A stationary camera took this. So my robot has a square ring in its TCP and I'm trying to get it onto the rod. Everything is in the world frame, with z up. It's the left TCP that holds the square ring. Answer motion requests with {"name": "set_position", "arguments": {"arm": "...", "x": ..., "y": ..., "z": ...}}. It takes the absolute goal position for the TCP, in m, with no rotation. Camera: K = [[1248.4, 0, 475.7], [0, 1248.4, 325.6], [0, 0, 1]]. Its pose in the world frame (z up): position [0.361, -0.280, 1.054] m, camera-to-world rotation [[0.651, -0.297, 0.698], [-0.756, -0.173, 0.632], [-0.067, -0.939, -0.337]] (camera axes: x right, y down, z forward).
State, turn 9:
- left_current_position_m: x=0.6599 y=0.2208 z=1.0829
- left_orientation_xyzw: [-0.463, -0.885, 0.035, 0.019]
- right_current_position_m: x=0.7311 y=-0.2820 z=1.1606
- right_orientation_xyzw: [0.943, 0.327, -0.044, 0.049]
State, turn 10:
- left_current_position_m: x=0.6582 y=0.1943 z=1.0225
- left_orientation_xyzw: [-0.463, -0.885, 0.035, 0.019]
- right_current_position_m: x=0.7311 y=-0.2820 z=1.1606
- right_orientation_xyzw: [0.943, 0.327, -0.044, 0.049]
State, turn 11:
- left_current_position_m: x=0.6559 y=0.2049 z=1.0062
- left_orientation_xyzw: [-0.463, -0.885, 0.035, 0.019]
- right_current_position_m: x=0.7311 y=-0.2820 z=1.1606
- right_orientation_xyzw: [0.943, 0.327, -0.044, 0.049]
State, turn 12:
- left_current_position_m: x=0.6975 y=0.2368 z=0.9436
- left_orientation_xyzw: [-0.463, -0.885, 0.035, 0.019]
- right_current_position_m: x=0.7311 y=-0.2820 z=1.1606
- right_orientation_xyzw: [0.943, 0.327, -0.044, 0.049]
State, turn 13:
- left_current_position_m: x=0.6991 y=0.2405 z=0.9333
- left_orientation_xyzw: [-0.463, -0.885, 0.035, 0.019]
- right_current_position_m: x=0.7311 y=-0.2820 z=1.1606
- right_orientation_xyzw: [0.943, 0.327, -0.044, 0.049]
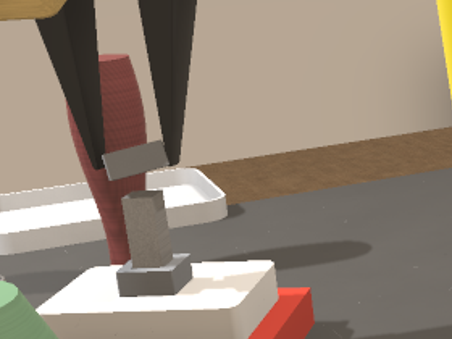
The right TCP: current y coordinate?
-0.2820 m
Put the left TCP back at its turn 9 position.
{"name": "set_position", "arguments": {"arm": "left", "x": 0.6599, "y": 0.2208, "z": 1.0829}}
